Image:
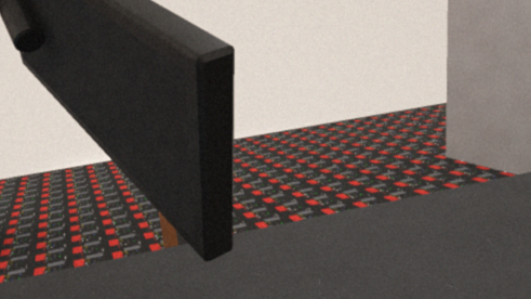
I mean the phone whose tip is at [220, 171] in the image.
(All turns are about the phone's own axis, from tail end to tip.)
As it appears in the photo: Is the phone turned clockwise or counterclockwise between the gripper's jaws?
counterclockwise

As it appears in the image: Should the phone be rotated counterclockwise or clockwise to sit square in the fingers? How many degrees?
clockwise, 8.8°

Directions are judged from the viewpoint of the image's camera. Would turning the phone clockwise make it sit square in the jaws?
yes
